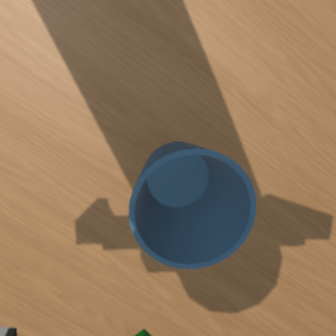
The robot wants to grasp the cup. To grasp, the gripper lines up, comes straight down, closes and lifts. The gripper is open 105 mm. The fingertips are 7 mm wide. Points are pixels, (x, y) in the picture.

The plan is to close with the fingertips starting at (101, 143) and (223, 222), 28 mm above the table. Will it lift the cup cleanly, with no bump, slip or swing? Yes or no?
Yes
